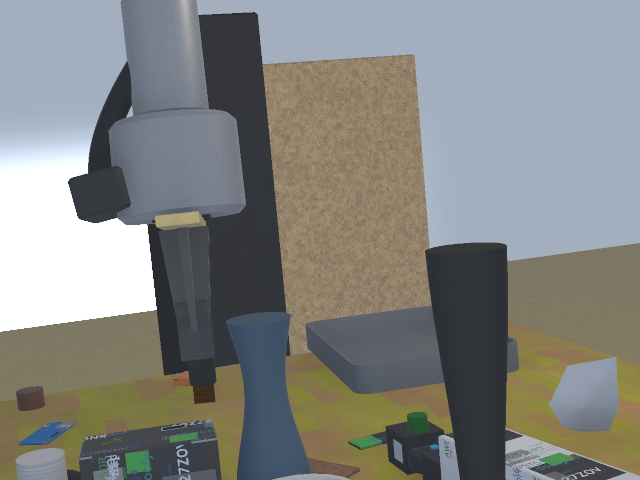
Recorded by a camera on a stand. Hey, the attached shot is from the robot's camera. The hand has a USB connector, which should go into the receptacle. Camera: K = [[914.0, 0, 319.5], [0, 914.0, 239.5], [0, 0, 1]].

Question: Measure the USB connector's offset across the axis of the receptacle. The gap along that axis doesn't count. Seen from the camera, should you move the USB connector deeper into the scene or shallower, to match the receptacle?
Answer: Shallower

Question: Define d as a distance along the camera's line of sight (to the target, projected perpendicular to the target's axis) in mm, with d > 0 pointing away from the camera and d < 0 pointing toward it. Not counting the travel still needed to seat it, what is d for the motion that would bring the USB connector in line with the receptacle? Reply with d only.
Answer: -12

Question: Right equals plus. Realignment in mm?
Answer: -19 mm

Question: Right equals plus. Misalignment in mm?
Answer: 19 mm

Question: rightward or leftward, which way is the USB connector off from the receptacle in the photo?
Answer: rightward

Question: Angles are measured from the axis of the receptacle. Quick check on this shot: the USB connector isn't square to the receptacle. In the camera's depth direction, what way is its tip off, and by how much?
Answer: Away from the camera, 10°

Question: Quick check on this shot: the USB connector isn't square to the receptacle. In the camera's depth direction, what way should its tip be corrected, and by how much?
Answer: Toward the camera, 10°
